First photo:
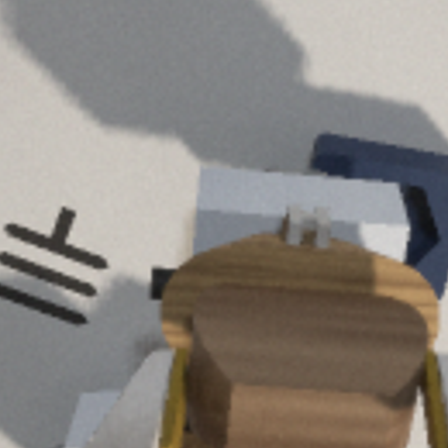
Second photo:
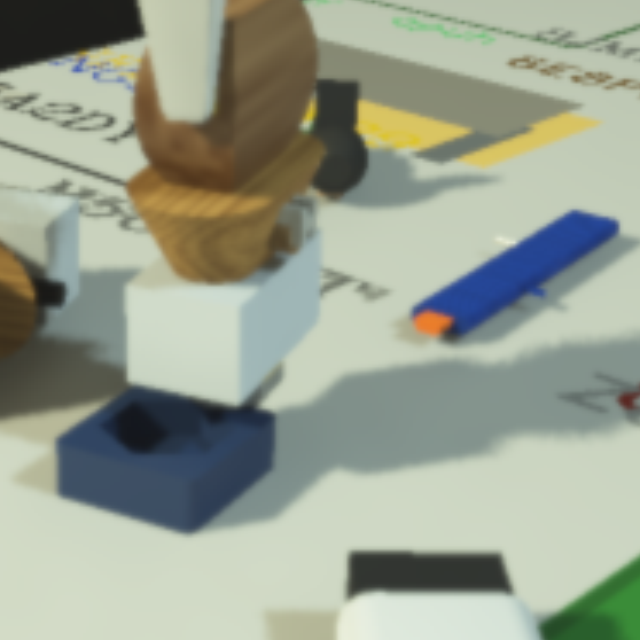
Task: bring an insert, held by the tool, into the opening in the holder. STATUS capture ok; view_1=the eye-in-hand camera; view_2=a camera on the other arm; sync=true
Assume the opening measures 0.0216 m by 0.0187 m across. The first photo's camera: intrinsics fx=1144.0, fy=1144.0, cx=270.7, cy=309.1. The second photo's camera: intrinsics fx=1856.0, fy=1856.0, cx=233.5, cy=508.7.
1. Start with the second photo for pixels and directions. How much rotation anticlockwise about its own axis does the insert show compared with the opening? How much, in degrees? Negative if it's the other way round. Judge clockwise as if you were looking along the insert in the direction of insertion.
5
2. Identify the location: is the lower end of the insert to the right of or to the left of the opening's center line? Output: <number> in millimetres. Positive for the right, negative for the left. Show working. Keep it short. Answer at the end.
Tip at (226, 384), opening at (168, 426)
Gap along the axis ≈ 1.3 mm
Pushed straight in, it lands at (226, 392)
Its miss has a component of 57.0 px to the right
Scale that way ≈ 6.31 px/mm
Offset = 57.0 / 6.31 = 9.0 mm
So: 9.0
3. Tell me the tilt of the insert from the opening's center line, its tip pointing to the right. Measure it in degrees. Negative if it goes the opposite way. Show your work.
Tip at (226, 384)
50 mm back along its center line: (228, 82)
If it were straight, that would be at (237, 78)
The difference has a component of 8.8 px to the left
At about 6.75 px/mm, that's 8.8 / 6.75 = 1.3 mm
Its back end leans asin(1.3 / 50) = 1° that way, so its tip points to the right
So: 1
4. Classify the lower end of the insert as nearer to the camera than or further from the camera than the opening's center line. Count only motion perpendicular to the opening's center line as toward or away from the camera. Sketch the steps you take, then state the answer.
The second photo: tip at (226, 384), opening at (168, 426)
The first photo: tip at (291, 210), opening at (380, 230)
Let g be the gap along the axis, d the offset away from the second photo's camera, and s the offset to the right in the second photo
s ≈ 9.0 mm
In the second photo it looks 7.0 mm out along the axis: 0.9 g + 0.44 d - 0.01 s = 7.0
In the first photo it looks -14.8 mm across the axis (right is positive): -0.99 d - 0.17 s = -14.8
Solving: g = 1.3 mm, d = 13.4 mm
So: Further
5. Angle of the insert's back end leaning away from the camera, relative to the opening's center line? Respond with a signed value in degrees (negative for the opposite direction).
-3
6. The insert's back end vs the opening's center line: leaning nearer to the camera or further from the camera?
Nearer
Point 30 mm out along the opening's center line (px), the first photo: (391, 316)
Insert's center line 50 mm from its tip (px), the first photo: (304, 369)
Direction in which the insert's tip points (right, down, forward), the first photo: [-0.02, -0.50, 0.86]
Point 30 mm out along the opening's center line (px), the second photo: (171, 244)
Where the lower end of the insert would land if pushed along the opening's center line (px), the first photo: (291, 207)
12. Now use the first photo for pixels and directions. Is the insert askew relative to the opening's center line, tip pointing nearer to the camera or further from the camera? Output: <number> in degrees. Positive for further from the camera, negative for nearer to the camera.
-1
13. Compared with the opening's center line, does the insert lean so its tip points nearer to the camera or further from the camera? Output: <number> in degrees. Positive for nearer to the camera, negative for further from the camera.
1
